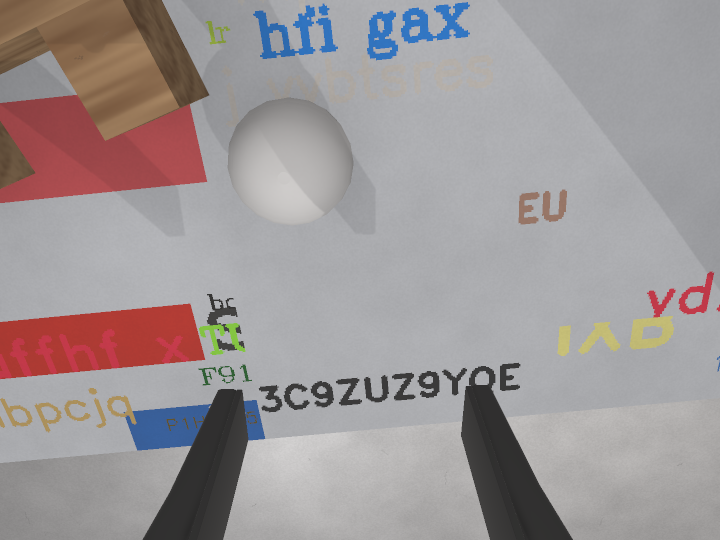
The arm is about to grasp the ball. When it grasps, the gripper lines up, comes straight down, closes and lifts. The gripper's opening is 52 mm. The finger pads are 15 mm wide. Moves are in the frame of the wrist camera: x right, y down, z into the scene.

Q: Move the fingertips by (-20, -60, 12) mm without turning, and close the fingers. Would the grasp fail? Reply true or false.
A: false

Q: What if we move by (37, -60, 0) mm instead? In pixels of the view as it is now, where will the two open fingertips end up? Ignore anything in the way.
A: (399, 161) and (615, 159)

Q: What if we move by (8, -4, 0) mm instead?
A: (279, 398) and (496, 395)
